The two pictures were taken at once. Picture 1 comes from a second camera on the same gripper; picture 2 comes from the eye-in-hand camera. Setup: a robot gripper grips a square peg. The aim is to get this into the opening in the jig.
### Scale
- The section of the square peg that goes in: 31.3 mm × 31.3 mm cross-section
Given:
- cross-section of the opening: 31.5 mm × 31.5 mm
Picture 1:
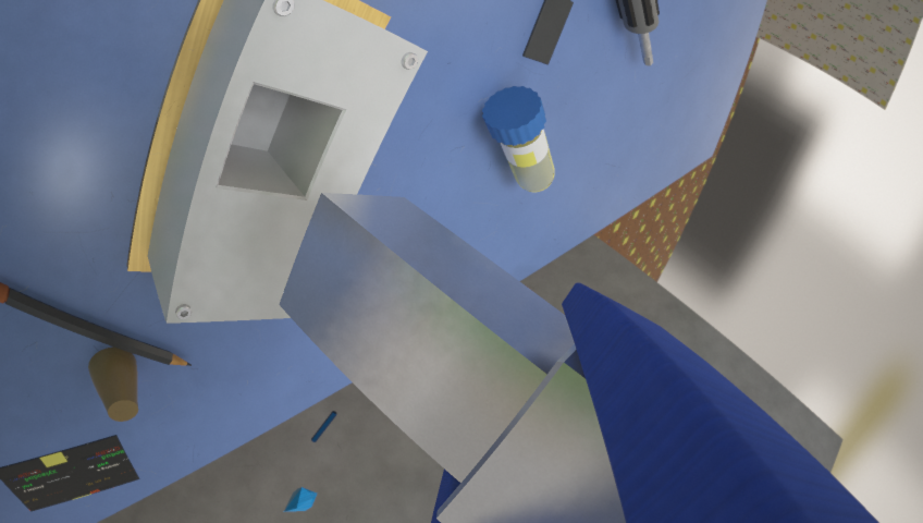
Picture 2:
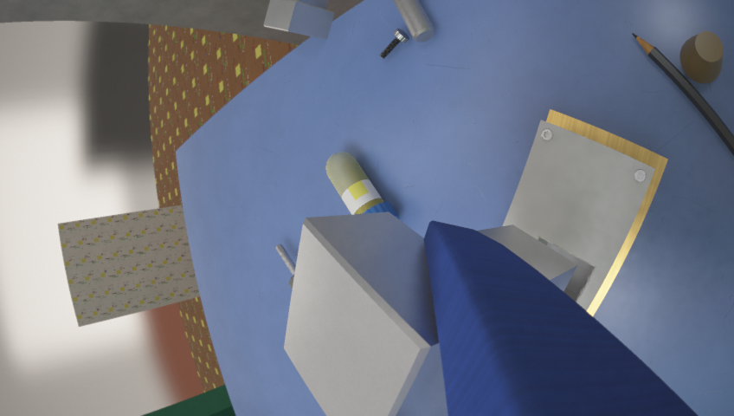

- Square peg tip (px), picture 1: (340, 245)
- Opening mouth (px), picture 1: (281, 146)
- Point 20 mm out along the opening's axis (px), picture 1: (307, 175)
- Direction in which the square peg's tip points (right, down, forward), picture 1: [-0.75, -0.56, 0.35]
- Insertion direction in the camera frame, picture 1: [-0.63, -0.57, 0.52]
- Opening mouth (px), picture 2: (552, 280)
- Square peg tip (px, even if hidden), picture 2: (529, 278)
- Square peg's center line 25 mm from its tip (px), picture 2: (495, 292)
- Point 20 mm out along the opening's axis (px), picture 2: (542, 293)
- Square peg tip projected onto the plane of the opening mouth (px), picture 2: (551, 255)
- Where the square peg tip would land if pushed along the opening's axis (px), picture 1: (287, 180)
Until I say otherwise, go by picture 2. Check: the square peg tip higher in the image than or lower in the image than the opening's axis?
Higher
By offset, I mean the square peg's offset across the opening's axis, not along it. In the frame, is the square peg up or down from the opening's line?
It's up from the line in the frame.
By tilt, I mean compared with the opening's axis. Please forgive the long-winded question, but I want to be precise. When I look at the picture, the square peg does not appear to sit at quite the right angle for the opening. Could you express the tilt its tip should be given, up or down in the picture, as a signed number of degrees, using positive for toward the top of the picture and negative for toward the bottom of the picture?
+3.3°
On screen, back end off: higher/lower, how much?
Higher, 3.3°
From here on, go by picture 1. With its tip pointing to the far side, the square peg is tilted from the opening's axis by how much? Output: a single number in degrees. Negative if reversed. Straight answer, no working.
-9.4
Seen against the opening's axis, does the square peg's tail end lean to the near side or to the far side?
Far side
